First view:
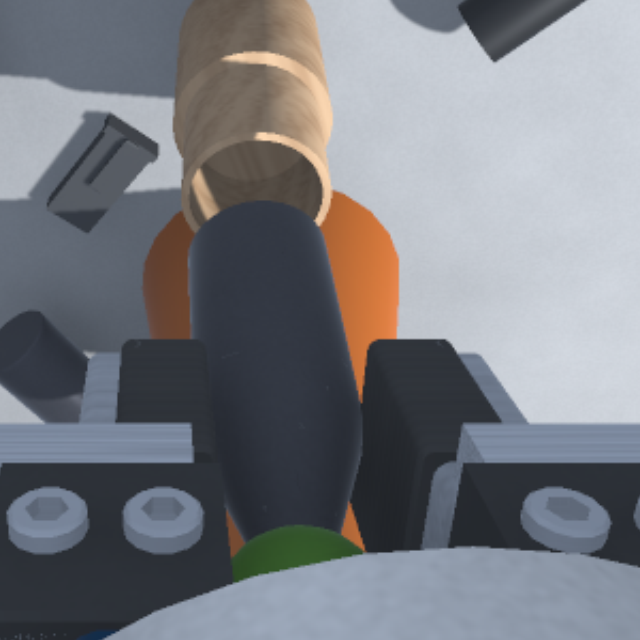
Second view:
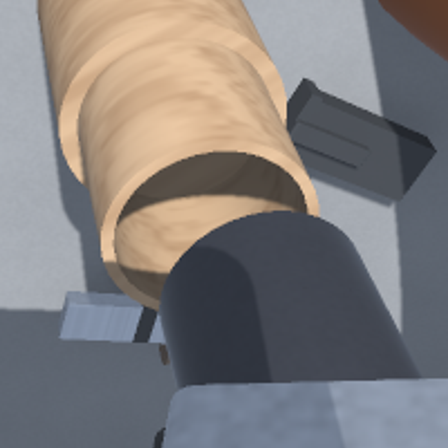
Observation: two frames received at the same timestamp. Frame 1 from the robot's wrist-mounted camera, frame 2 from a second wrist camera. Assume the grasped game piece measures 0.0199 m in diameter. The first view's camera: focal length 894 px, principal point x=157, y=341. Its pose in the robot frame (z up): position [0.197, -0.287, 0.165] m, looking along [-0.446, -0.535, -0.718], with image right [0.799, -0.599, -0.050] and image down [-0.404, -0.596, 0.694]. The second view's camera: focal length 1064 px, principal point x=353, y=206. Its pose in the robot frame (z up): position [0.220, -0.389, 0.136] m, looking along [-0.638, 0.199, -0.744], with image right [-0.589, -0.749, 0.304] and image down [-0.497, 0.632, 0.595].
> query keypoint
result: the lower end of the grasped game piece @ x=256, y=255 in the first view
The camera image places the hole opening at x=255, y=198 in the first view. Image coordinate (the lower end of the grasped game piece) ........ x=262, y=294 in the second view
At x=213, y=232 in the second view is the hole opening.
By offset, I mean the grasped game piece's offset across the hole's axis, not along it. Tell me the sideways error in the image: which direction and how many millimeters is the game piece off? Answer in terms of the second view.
Right, 2.6 mm
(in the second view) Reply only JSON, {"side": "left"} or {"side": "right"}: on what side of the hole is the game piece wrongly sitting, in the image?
{"side": "right"}
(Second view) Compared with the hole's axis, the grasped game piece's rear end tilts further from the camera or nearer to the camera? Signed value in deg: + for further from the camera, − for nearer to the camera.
-3
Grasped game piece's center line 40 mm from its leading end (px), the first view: x=284, y=478
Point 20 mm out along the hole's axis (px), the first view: x=259, y=284
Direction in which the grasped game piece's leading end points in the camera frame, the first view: [0.00, -0.70, 0.72]
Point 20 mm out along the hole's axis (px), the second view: x=259, y=371
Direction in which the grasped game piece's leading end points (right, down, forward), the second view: [-0.30, -0.56, 0.77]
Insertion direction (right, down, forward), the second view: [-0.30, -0.59, 0.74]
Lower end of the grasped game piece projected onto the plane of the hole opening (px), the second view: x=238, y=227
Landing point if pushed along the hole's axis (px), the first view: x=254, y=212
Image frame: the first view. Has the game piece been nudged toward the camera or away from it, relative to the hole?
Away from it
